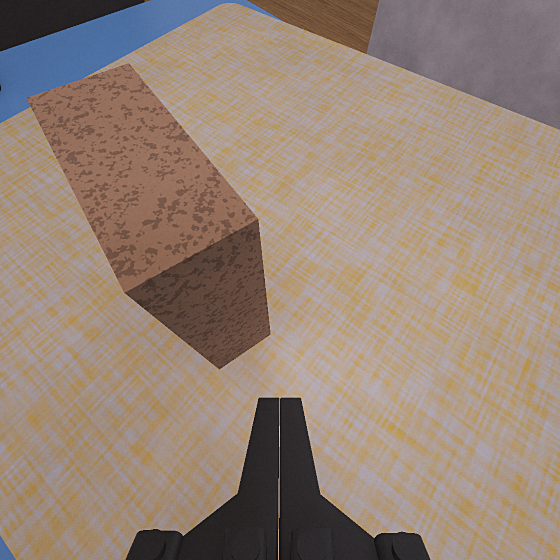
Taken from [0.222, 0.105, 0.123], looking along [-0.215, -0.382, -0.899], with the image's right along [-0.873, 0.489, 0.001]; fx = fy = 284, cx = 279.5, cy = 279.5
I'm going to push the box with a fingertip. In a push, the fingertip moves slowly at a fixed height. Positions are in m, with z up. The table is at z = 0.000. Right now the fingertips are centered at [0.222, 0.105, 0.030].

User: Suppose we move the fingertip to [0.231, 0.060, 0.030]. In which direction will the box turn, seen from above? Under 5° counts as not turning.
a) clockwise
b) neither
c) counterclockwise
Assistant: a

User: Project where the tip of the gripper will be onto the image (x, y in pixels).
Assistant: [192, 306]

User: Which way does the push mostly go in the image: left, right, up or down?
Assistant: up

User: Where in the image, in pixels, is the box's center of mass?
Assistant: [184, 250]

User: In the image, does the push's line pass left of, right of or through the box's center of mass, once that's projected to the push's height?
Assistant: Left of it

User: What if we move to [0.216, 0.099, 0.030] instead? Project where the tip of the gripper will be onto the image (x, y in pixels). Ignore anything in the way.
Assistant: [285, 388]

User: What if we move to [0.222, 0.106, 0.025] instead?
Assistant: [280, 419]

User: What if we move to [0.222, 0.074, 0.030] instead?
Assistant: [235, 329]
